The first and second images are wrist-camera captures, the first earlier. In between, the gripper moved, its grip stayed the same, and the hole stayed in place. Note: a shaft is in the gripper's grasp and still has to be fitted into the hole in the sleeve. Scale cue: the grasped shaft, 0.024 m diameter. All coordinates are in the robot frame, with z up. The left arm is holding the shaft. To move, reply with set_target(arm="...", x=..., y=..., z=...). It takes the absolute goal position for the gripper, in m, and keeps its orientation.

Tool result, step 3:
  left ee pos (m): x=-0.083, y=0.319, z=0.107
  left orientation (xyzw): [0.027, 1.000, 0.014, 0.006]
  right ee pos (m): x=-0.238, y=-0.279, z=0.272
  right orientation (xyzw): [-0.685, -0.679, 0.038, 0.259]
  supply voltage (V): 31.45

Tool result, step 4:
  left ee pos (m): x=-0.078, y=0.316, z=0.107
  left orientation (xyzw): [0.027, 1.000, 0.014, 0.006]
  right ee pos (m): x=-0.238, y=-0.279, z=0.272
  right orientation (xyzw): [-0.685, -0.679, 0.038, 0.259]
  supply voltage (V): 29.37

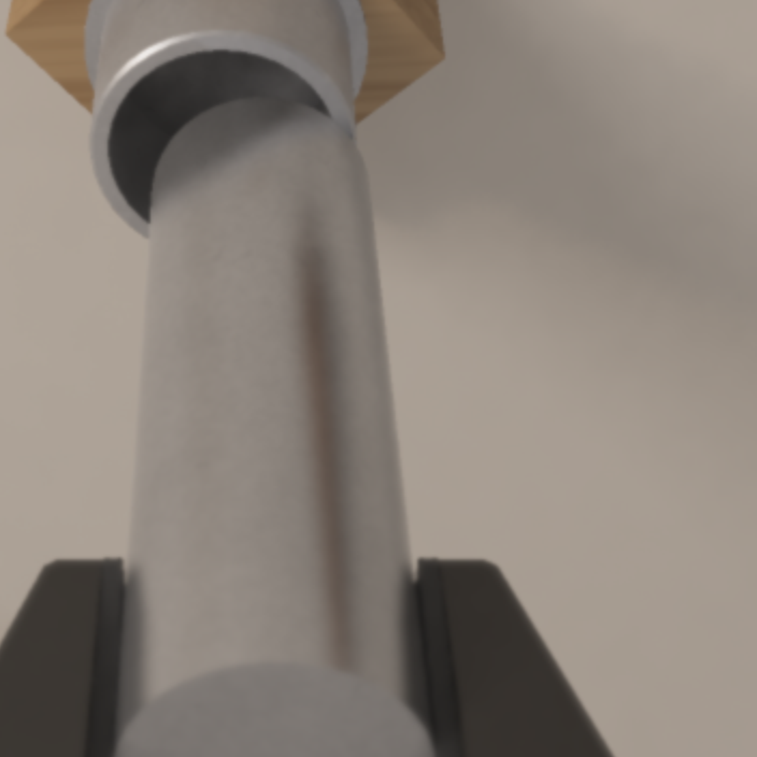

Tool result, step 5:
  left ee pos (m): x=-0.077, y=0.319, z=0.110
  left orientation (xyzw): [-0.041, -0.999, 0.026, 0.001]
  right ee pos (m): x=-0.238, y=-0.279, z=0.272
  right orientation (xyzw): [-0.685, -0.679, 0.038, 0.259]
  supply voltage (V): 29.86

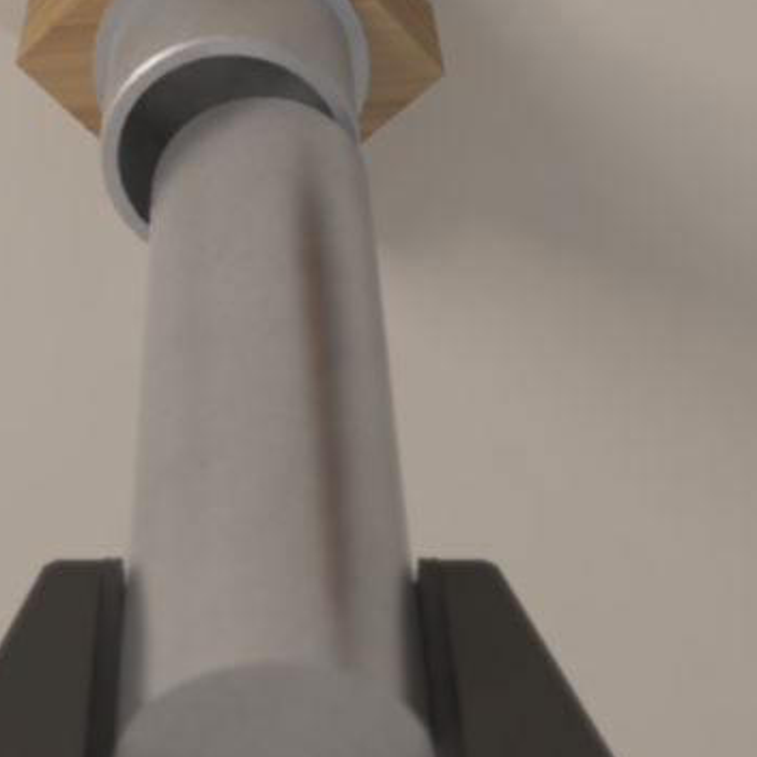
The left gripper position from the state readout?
x=-0.077, y=0.319, z=0.110

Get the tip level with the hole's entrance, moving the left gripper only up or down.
set_target(arm="left", x=-0.077, y=0.319, z=0.106)

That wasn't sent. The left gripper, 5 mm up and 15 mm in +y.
set_target(arm="left", x=-0.077, y=0.334, z=0.115)
